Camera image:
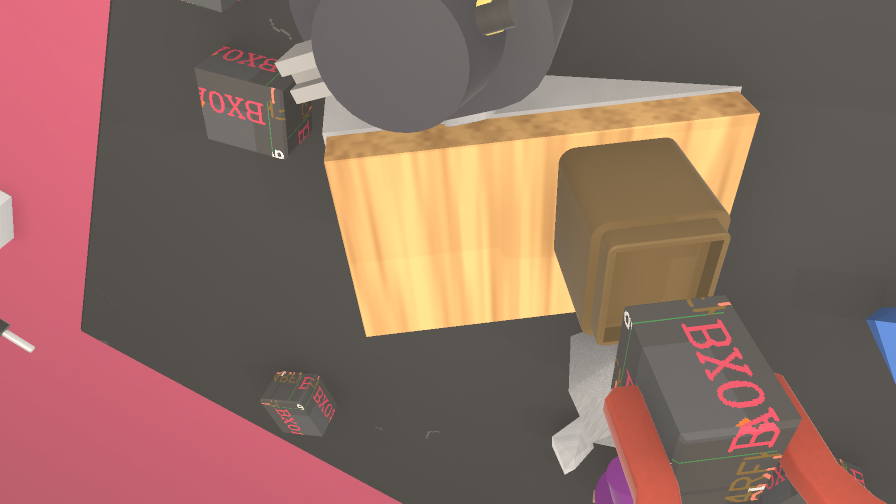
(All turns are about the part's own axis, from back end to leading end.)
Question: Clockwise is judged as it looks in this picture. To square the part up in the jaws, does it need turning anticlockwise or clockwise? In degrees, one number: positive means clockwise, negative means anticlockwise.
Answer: 0
